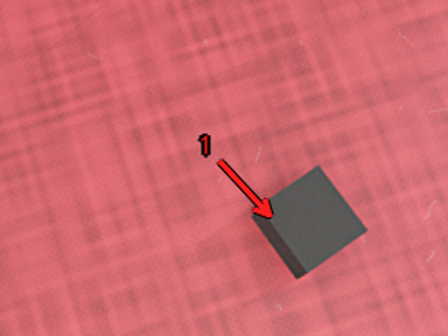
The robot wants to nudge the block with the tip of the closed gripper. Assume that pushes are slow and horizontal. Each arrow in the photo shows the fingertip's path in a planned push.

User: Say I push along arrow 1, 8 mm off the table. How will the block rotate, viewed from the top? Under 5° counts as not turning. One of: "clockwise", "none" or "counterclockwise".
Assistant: counterclockwise
